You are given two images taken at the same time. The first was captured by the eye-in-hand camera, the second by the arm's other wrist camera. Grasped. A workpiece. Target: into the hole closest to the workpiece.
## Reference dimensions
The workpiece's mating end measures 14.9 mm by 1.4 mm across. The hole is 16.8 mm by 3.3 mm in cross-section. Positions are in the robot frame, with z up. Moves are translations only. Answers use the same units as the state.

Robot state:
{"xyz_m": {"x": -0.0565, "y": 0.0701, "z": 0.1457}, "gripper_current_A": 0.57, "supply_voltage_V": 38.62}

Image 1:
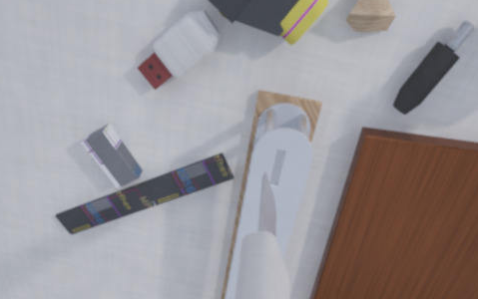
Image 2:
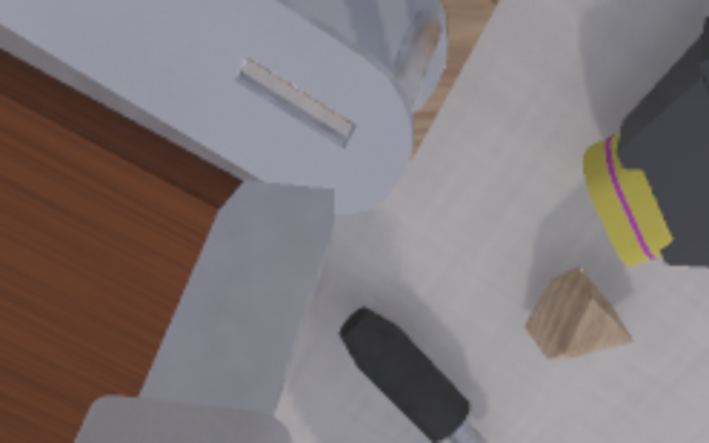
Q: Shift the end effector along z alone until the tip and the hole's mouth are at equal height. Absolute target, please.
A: {"x": -0.0565, "y": 0.0701, "z": 0.1225}
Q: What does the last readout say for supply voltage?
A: 38.62 V
